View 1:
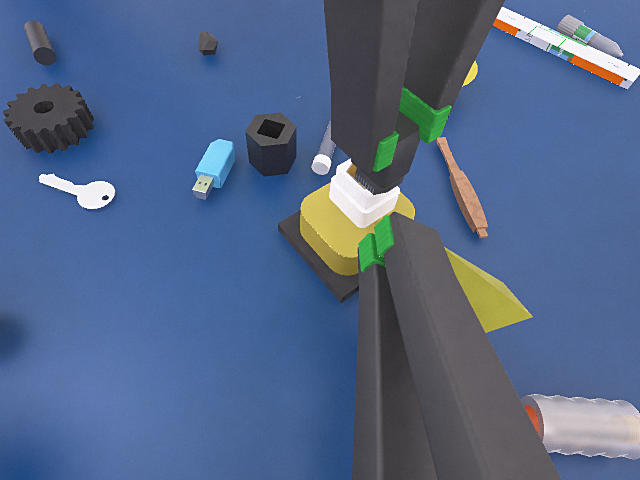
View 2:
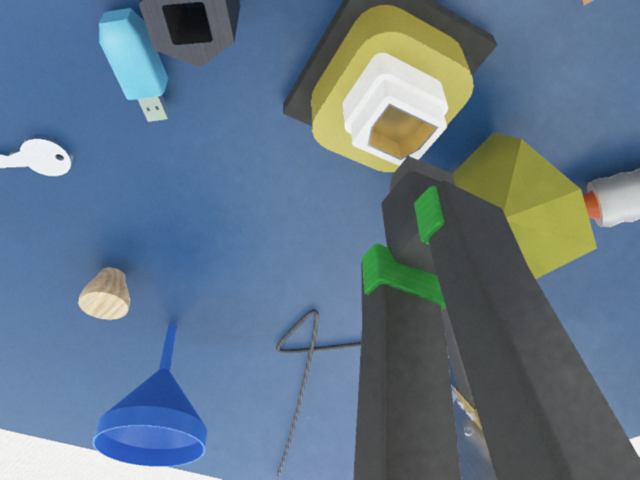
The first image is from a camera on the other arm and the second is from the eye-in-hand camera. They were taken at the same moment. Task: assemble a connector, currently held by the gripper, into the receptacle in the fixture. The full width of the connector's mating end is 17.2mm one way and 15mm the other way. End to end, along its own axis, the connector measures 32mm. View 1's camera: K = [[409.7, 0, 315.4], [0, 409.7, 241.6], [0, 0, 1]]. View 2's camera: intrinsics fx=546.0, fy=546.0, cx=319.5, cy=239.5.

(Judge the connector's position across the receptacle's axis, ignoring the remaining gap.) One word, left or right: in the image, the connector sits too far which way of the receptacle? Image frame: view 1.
right
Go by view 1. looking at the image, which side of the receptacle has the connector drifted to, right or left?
right
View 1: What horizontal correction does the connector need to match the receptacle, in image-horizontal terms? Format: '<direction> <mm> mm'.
left 4.2 mm
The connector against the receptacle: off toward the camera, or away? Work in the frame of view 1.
toward the camera
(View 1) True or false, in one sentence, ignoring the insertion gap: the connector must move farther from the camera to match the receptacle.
True, it must move farther from the camera.
